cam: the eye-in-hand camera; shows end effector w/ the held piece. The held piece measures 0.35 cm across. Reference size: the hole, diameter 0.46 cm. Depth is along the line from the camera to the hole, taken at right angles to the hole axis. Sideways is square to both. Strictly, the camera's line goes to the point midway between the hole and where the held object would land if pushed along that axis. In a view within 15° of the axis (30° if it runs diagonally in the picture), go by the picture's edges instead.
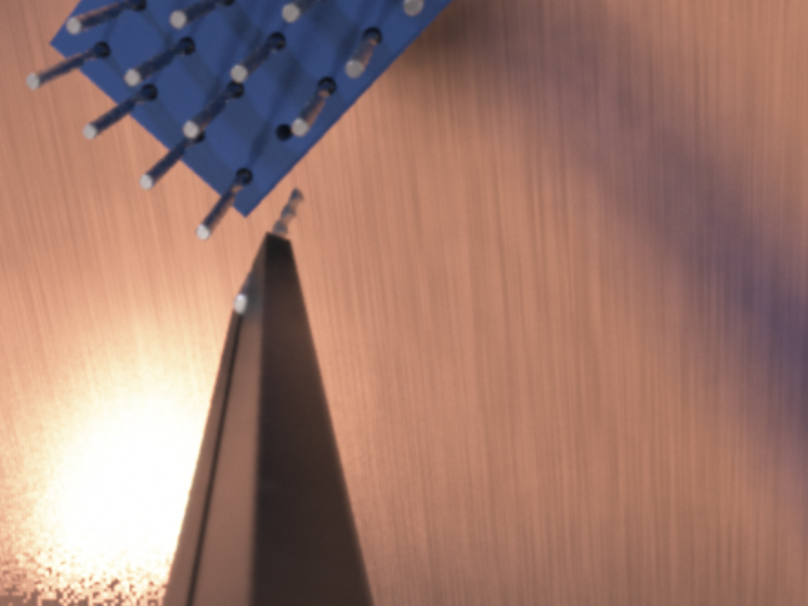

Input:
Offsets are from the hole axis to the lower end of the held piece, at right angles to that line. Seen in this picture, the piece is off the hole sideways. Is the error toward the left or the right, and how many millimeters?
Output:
Toward the right, 10.6 mm
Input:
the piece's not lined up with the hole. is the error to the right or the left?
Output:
to the right
